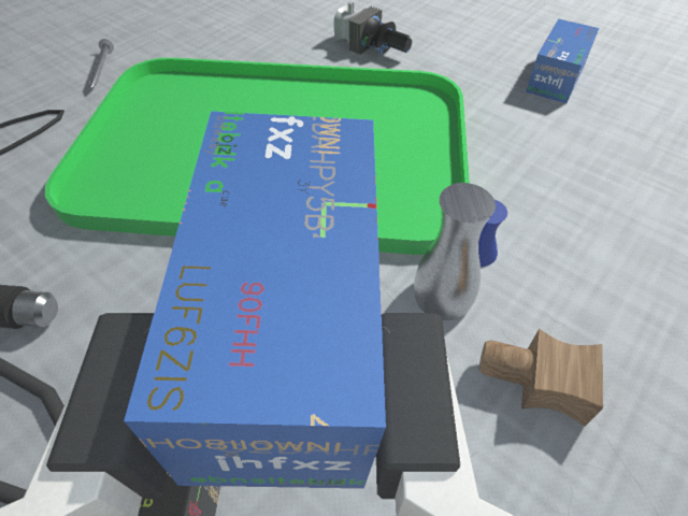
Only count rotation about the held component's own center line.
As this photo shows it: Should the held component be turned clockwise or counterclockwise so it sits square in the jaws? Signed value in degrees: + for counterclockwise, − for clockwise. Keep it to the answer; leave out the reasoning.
+4
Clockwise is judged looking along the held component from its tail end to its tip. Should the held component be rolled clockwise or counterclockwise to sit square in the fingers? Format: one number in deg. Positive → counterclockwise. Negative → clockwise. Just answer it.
+4
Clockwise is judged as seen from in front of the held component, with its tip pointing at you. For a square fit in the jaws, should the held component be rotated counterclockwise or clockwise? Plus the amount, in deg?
4 degrees clockwise
